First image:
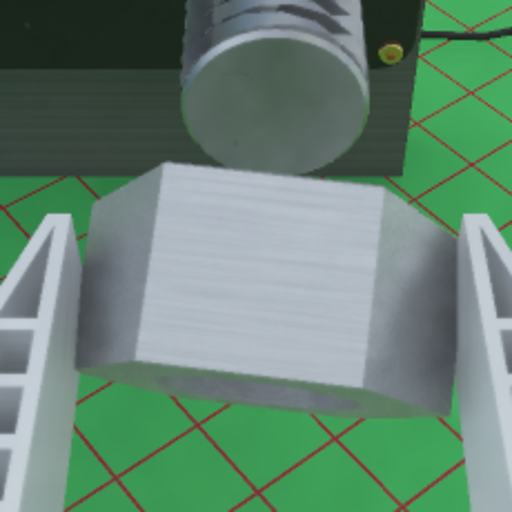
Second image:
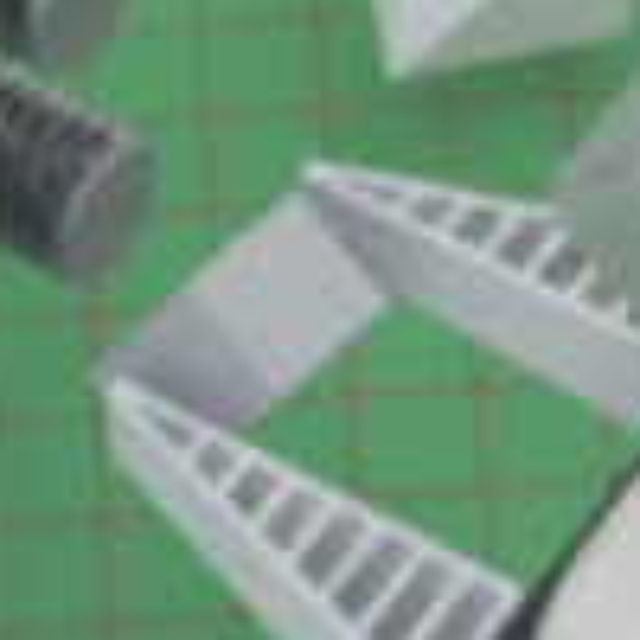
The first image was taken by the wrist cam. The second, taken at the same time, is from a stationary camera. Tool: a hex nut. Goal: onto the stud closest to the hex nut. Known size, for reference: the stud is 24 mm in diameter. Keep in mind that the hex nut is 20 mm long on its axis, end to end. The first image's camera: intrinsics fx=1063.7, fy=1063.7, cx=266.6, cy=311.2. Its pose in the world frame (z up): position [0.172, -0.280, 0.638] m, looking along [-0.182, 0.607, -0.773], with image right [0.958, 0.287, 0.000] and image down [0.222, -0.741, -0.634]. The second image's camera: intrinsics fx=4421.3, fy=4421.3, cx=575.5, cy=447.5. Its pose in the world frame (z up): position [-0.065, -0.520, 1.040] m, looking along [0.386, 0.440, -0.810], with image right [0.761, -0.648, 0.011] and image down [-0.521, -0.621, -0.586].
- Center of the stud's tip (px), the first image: [275, 111]
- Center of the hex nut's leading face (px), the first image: [278, 222]
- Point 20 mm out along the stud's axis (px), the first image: [276, 230]
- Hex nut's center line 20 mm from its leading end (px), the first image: [256, 390]
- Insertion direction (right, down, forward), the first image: [0.00, -0.77, 0.63]
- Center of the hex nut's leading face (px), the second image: [193, 279]
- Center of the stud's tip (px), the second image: [111, 216]
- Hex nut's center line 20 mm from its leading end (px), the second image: [286, 386]
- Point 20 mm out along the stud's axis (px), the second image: [227, 277]
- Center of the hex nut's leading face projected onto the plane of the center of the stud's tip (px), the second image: [116, 238]
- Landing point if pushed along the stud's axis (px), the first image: [277, 144]

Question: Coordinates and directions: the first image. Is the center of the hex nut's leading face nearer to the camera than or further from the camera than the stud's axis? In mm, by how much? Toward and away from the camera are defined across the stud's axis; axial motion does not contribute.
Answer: Further, 5.3 mm

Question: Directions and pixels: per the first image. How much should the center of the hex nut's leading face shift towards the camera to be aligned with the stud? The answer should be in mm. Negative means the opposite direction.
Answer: 5.3

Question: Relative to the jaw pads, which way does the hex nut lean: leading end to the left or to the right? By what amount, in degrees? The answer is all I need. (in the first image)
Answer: Right, 7°

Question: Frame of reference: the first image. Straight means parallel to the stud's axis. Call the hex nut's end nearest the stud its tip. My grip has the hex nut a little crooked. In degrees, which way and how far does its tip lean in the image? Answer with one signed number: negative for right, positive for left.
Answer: -8°

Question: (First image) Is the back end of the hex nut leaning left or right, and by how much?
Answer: Left, 8°

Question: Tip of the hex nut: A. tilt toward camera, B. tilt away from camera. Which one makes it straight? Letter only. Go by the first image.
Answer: B

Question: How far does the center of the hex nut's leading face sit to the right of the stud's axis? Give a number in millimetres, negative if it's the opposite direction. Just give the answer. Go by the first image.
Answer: 0.3
